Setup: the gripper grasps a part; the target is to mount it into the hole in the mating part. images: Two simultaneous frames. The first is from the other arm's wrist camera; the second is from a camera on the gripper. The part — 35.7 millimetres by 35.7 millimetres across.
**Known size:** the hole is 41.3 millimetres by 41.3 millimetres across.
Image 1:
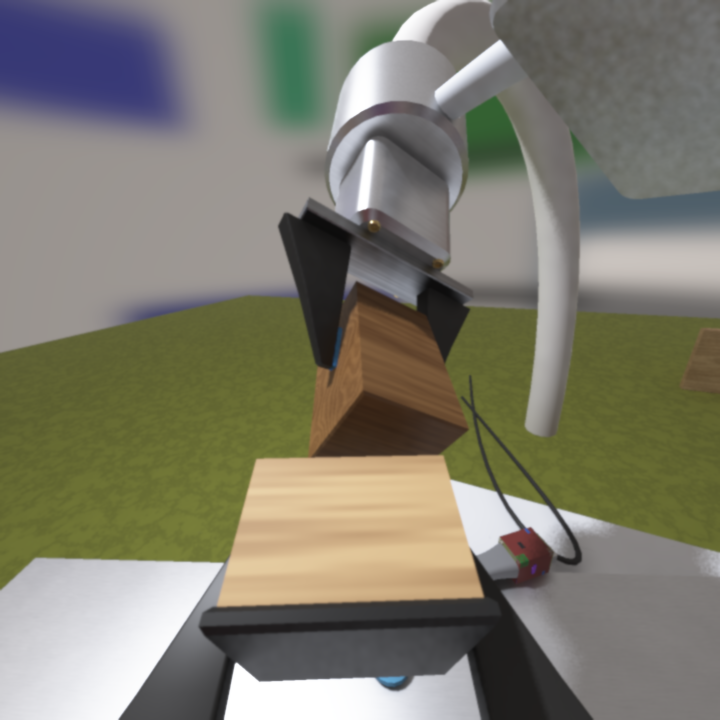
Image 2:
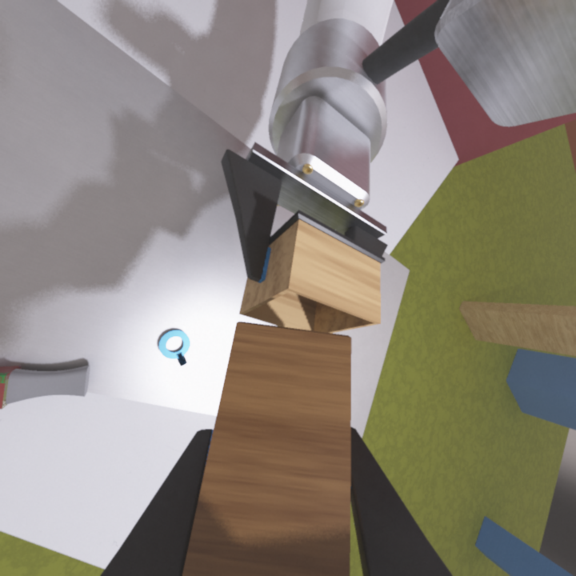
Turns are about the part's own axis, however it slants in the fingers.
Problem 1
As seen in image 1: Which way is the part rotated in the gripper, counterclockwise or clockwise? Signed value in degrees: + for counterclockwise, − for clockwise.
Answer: +1.7
